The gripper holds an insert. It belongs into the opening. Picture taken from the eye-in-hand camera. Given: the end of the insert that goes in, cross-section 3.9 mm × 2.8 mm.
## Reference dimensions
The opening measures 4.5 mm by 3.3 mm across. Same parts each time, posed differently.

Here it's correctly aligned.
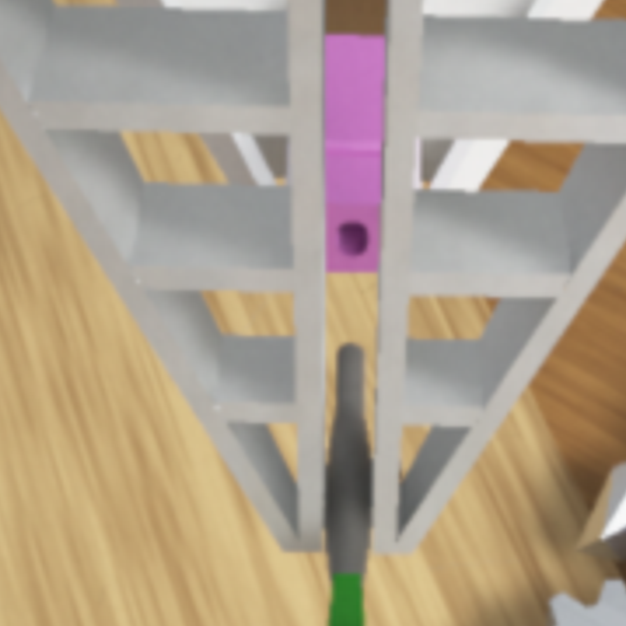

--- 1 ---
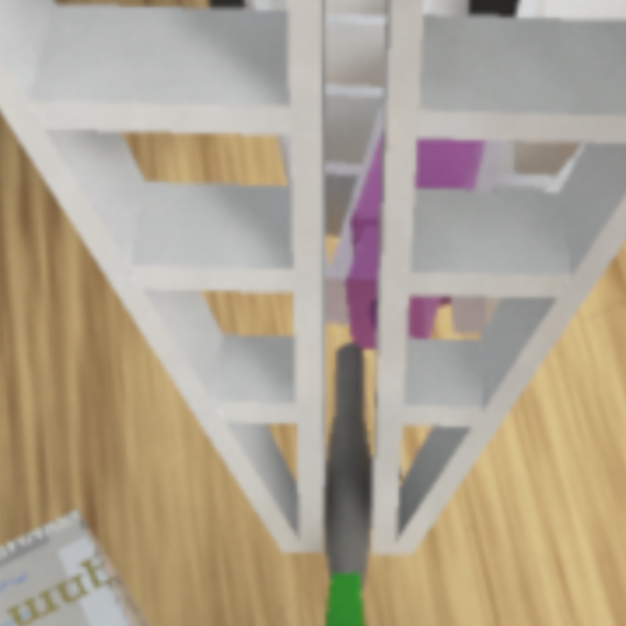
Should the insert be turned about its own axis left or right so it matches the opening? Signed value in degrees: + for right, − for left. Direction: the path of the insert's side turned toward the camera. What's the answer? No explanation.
+1
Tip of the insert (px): [350, 358]
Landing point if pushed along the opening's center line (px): [361, 323]

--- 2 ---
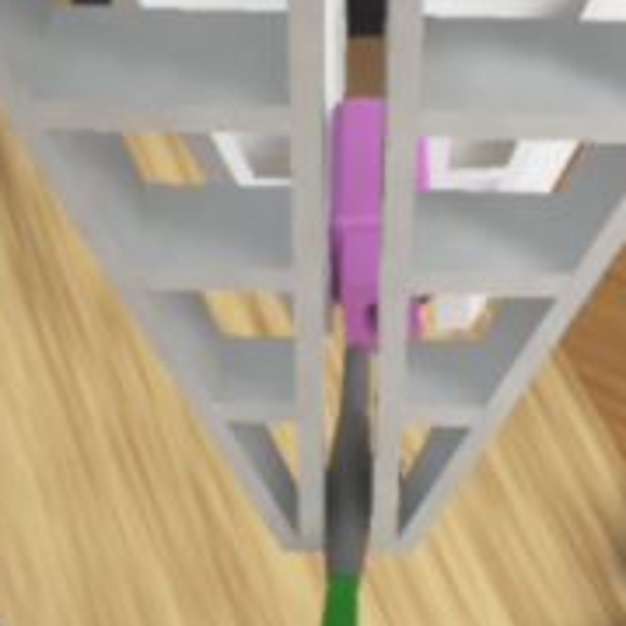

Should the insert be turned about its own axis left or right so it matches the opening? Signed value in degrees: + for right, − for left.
-5
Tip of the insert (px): [357, 357]
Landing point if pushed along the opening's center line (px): [358, 321]

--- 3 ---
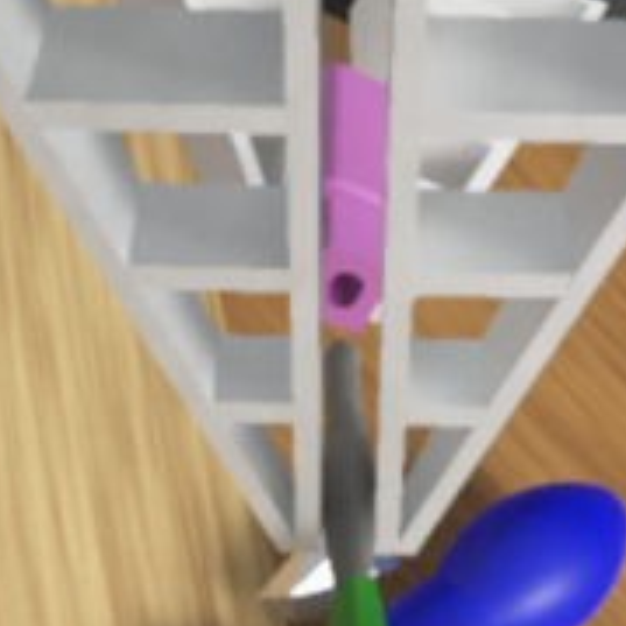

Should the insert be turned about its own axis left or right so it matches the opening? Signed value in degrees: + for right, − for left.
-3
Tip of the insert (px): [339, 353]
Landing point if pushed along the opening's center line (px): [340, 298]

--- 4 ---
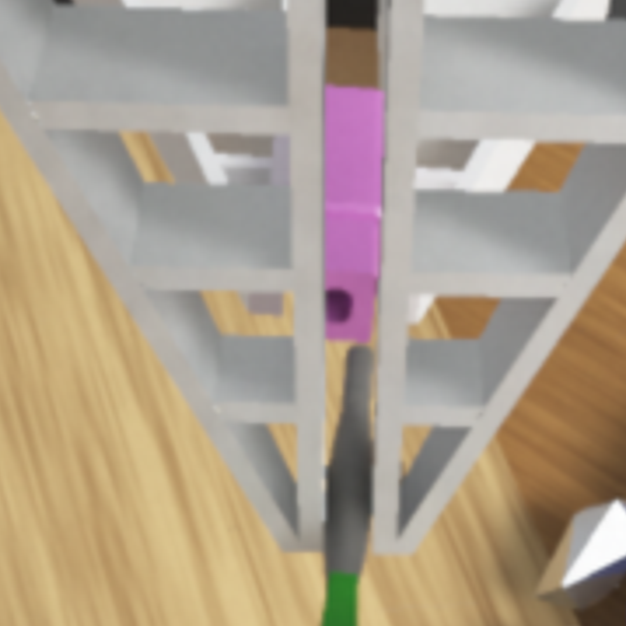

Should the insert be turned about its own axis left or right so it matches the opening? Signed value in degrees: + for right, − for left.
-1
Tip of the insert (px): [359, 359]
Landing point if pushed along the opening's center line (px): [360, 308]

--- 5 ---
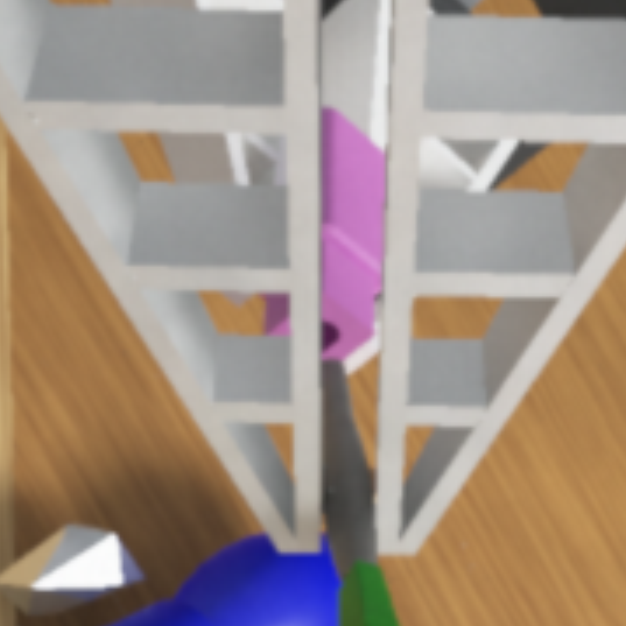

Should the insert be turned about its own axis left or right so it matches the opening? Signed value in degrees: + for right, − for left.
+20
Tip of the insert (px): [328, 373]
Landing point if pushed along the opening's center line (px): [329, 342]

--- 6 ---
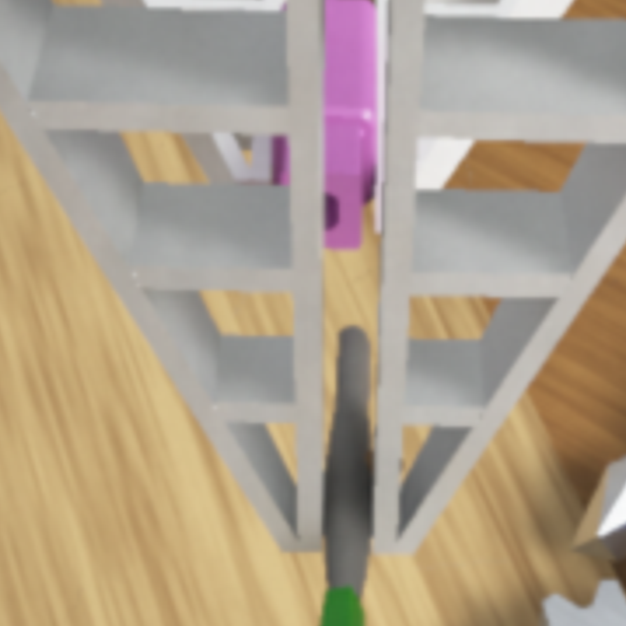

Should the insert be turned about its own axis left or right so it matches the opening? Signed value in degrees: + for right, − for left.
+18
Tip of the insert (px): [354, 338]
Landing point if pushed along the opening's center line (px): [355, 264]

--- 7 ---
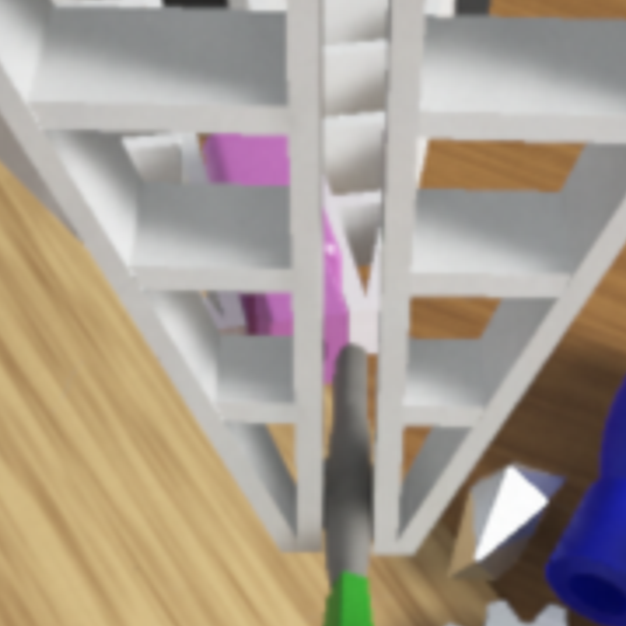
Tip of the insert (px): [350, 358]
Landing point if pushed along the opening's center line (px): [341, 332]
